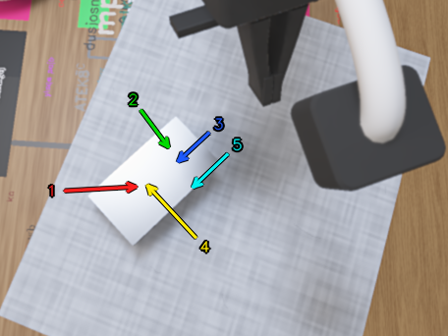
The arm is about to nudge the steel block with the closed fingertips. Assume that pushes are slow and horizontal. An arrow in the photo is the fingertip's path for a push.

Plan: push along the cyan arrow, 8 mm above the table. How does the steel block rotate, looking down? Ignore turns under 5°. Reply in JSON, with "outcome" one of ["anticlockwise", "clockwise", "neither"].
{"outcome": "clockwise"}
